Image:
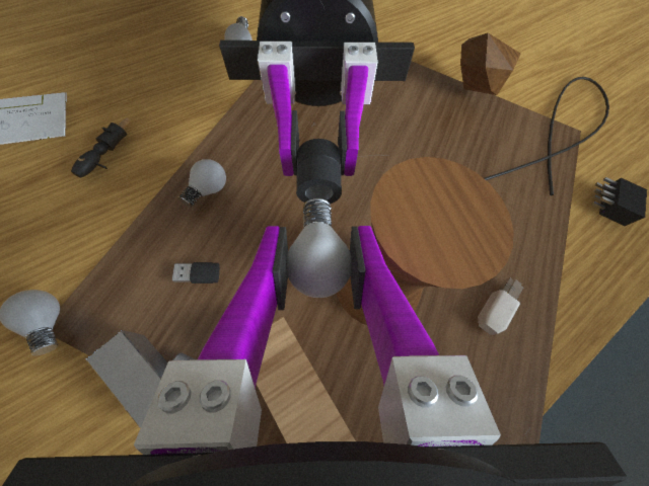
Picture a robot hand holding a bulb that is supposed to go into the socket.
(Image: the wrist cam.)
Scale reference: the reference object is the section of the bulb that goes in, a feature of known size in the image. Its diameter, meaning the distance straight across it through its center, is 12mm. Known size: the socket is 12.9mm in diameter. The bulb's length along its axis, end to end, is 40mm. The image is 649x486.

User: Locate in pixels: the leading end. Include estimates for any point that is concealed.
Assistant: (316, 206)
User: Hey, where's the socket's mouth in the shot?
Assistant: (319, 193)
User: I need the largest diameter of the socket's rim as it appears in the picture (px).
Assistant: 28
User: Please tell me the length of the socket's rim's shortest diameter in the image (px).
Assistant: 16
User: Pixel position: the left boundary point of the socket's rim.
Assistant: (305, 193)
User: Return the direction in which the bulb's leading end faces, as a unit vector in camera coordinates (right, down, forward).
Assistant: [-0.05, -0.90, 0.44]
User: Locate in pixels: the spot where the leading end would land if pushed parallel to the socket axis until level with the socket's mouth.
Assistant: (316, 184)
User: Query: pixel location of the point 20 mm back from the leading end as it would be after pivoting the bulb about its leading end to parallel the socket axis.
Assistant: (317, 248)
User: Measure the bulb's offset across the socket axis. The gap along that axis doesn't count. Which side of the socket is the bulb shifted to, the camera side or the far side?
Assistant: The camera side, 6.5 mm.
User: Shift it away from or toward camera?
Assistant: Away
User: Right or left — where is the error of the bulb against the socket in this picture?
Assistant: Left
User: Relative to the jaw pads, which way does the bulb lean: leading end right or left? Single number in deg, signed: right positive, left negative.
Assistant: -2
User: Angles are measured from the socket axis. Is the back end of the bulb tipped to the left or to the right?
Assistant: right
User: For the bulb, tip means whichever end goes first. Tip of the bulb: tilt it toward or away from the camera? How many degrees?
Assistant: Toward, 2°
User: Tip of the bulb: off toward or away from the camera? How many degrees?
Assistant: Away, 2°
